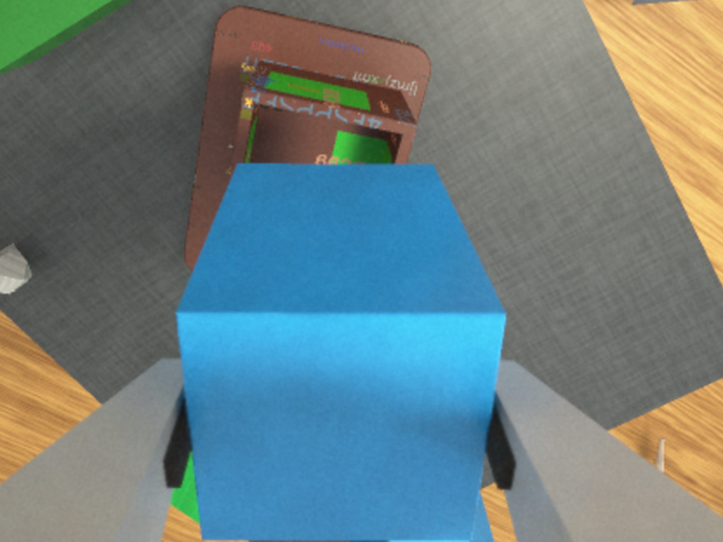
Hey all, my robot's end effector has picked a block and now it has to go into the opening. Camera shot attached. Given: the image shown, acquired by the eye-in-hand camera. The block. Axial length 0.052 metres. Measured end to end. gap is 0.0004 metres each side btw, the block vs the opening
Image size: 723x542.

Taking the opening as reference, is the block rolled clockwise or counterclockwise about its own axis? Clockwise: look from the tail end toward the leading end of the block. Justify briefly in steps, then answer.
Across its leading end, its midline runs from x=242, y=248 to x=426, y=249
Matched to the opening, that would run from x=243, y=232 to x=423, y=266
So it's rolled about 12° counterclockwise
So: counterclockwise
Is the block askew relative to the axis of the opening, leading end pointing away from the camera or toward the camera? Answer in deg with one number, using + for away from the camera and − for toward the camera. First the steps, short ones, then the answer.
Leading end at x=334, y=249
50 mm back along its center line: x=338, y=427
If it were straight, that would be at x=338, y=426
The difference has a component of 0.8 px away from the camera
At about 5.51 px/mm, that's 0.8 / 5.51 = 0.1 mm
Its tail end leans asin(0.1 / 50) = 0° that way
So: 0
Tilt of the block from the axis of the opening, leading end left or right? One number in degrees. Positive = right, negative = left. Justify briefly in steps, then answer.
Leading end at x=334, y=249
50 mm back along its center line: x=338, y=427
If it were straight, that would be at x=338, y=426
The difference has a component of 0.6 px right
At about 7.23 px/mm, that's 0.6 / 7.23 = 0.1 mm
Its tail end leans asin(0.1 / 50) = 0° that way
So: 0
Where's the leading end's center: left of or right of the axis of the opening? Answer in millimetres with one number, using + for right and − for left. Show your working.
Leading end at x=334, y=249, opening at x=313, y=187
Gap along the axis ≈ 38.4 mm
Pushed straight in, it lands at x=333, y=182
Its miss has a component of 19.3 px right
Scale that way ≈ 3.54 px/mm
Offset = 19.3 / 3.54 = 5.5 mm
So: 5.5
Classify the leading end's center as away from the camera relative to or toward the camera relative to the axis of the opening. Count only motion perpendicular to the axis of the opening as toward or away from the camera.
toward
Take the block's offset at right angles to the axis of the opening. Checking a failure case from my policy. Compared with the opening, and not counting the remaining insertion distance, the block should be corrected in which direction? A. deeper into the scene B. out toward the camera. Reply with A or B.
A
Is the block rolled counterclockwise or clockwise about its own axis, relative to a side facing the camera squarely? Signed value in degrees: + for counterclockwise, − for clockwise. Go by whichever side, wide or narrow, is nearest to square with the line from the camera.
-2
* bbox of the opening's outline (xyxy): [230, 102, 403, 262]
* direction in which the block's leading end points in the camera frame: [0.00, -0.38, 0.93]
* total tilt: 0°
